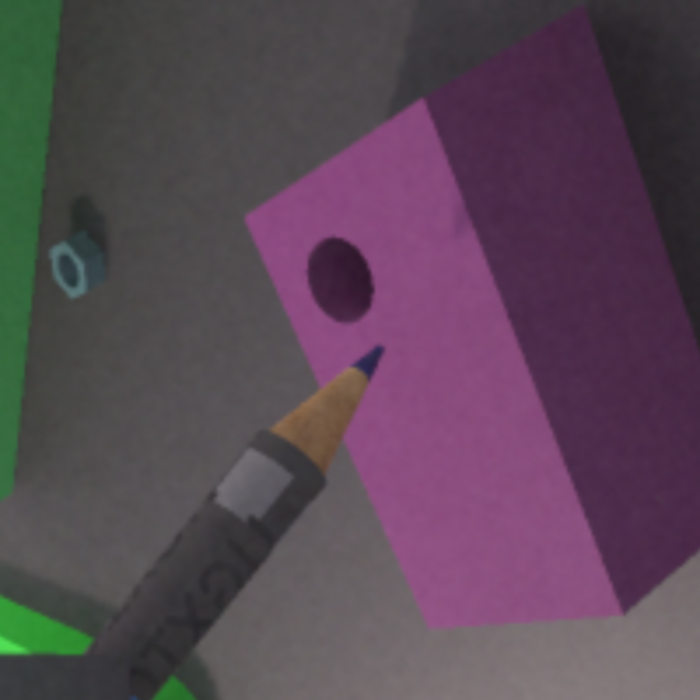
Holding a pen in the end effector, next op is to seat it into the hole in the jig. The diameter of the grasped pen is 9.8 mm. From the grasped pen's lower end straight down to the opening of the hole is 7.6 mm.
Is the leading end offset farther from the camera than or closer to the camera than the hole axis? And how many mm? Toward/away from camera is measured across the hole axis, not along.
Closer, 9 mm
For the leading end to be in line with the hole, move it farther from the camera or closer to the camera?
Farther
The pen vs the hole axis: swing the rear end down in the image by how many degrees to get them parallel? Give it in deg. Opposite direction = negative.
-19
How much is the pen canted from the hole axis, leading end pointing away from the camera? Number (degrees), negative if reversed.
-21
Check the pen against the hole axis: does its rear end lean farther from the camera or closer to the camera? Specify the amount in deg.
Farther, 21°
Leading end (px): (381, 347)
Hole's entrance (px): (339, 281)
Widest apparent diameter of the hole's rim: 89 px
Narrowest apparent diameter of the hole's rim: 63 px
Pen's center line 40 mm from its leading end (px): (153, 632)
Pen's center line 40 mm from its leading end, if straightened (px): (113, 527)
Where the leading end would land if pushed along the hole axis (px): (426, 317)
